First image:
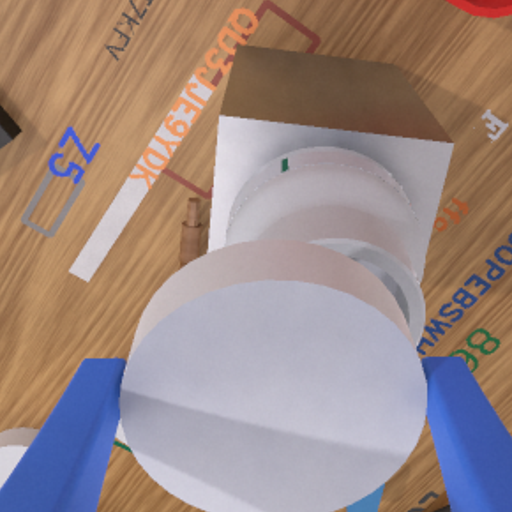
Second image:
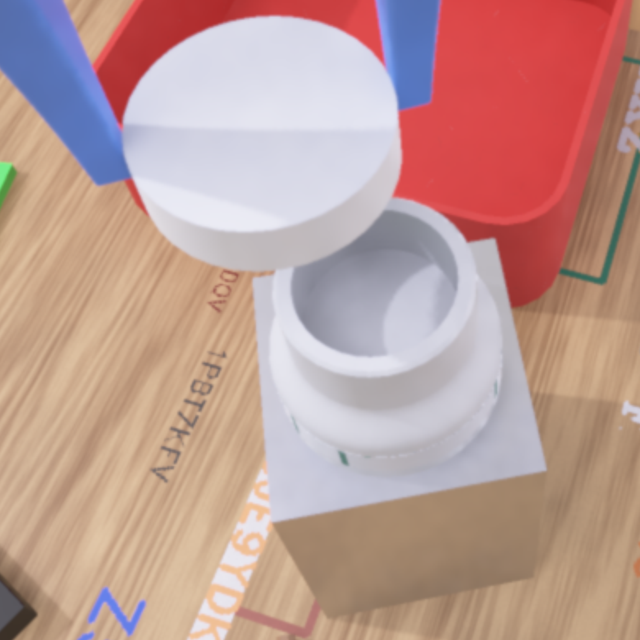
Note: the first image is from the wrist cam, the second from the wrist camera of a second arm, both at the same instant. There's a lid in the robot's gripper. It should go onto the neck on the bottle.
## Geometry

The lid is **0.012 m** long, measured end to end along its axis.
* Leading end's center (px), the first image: (272, 362)
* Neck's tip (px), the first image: (332, 323)
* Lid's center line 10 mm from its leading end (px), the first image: (274, 402)
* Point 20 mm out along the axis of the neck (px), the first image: (341, 384)
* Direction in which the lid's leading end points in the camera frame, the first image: [-0.03, -0.45, 0.89]
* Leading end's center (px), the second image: (272, 160)
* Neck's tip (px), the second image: (374, 280)
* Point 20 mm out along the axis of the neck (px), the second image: (364, 226)
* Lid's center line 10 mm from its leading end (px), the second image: (263, 125)
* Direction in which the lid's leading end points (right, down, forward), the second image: [-0.02, 0.57, 0.82]
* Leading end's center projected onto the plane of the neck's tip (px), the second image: (297, 245)
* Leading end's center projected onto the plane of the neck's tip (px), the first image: (272, 273)
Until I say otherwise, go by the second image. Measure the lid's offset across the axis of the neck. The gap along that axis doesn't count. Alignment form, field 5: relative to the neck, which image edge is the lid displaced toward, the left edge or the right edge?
Left edge
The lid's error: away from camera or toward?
Away from the camera.
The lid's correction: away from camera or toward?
Toward the camera.
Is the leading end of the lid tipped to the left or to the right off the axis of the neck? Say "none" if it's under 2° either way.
none
